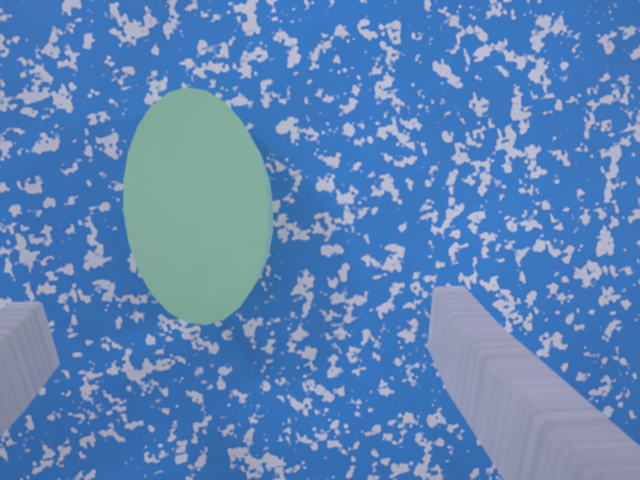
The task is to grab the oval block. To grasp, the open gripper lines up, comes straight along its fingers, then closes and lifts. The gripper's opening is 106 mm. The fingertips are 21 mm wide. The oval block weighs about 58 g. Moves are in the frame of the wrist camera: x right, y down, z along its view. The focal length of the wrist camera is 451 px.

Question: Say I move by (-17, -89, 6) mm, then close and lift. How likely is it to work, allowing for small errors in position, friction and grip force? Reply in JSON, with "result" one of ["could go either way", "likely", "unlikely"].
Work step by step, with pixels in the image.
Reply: Open fingertips: (5, 23) and (368, 18)
Their height above the table: 28 mm
Way in: clear.
Between the pads: nothing. They close 8 mm to the side of it.
Answer: {"result": "unlikely"}
